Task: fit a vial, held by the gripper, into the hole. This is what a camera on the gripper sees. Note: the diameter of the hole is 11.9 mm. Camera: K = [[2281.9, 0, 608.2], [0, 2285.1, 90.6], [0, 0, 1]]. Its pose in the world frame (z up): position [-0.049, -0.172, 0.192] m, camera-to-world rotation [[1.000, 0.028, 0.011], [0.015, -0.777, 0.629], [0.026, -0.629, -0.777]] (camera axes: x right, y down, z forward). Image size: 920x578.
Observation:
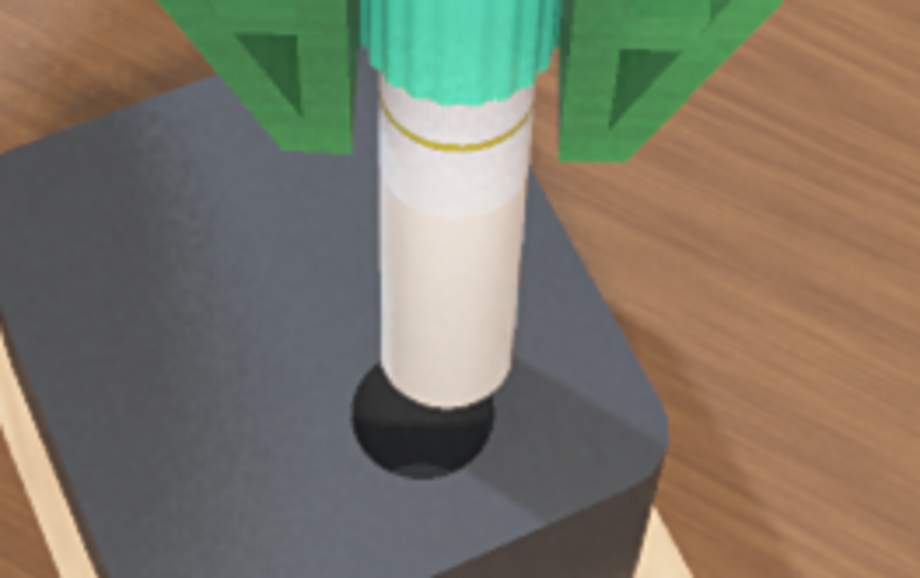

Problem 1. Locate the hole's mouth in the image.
[422, 412]

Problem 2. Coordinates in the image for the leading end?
[446, 356]

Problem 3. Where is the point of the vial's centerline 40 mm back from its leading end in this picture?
[459, 40]

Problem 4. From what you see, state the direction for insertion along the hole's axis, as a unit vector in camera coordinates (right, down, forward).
[-0.08, 0.54, 0.84]

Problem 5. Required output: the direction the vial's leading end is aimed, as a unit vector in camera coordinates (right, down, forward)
[-0.08, 0.63, 0.78]

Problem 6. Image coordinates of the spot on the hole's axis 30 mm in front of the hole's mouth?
[427, 234]

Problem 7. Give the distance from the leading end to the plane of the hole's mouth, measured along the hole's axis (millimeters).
4.4 mm

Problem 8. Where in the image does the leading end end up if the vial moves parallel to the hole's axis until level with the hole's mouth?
[445, 379]

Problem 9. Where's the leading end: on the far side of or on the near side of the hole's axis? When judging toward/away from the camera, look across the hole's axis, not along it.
far side

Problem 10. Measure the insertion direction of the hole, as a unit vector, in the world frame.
[-0.06, 0.10, -0.99]

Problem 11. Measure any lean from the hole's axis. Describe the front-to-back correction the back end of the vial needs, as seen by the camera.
Leaning toward the camera

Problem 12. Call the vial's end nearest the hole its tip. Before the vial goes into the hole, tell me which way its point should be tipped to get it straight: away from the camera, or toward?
Away

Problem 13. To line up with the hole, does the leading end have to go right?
no

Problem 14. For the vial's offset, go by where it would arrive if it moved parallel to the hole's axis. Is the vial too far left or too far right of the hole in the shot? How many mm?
Right, 1.8 mm

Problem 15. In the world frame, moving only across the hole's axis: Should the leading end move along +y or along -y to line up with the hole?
-y

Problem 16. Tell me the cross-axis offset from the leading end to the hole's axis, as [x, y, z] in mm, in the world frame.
[-1.7, -3.1, -0.2]

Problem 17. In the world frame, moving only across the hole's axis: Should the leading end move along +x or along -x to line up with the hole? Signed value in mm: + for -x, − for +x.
+1.7
